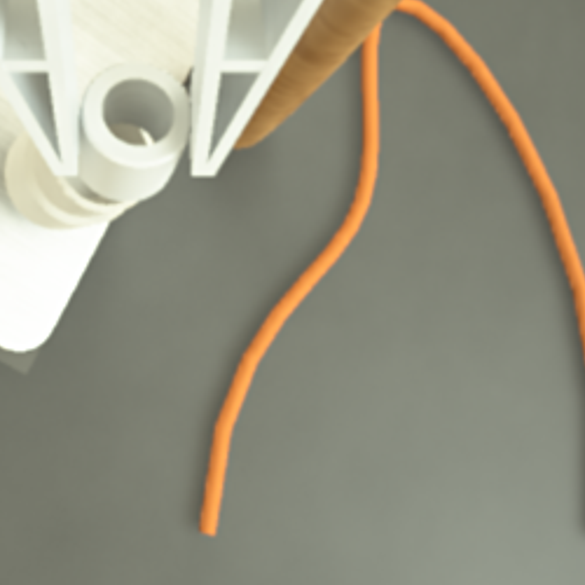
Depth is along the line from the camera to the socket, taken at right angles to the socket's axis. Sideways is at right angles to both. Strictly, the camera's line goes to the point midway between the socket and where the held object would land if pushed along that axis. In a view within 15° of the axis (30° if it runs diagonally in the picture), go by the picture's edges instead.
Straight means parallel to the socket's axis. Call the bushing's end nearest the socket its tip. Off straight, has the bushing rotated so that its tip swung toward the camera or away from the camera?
Away from the camera

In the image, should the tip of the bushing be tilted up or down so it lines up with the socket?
up

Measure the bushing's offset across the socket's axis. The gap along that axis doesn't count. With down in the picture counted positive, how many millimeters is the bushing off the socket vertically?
0.8 mm

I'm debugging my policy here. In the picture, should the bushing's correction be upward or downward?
Upward

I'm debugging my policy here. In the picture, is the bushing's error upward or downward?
Downward
